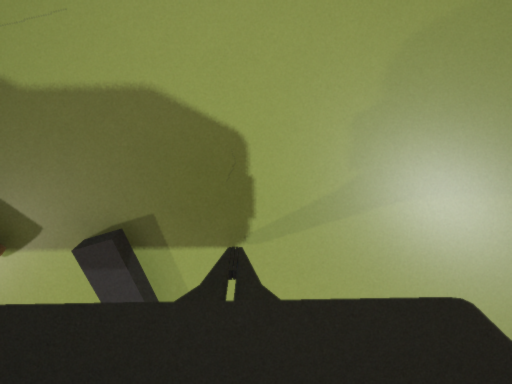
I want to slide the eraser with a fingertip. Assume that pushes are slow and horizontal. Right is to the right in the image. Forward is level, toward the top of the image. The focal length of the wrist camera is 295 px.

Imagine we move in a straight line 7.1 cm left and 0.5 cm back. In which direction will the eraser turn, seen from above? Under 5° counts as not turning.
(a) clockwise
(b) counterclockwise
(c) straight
b

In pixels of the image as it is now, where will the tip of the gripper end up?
(87, 259)

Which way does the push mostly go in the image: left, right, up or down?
left

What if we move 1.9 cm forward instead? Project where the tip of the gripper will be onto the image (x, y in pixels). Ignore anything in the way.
(234, 213)

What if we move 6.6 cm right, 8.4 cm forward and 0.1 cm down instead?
(398, 58)

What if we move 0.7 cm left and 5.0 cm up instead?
(203, 330)

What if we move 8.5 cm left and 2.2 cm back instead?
(65, 289)
